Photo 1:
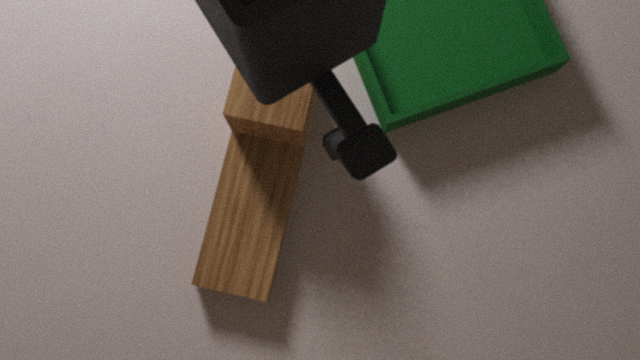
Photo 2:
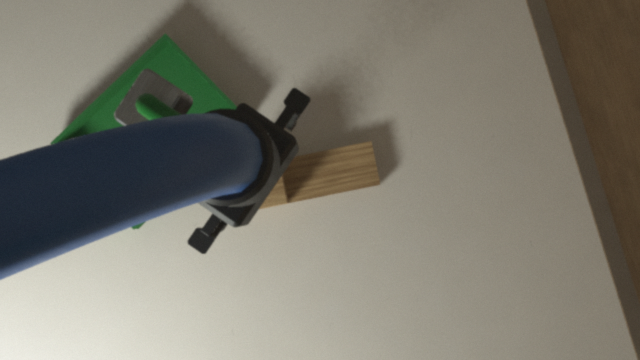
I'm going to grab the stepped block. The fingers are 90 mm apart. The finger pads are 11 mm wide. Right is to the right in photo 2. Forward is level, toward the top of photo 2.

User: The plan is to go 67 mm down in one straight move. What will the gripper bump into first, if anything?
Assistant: Nothing
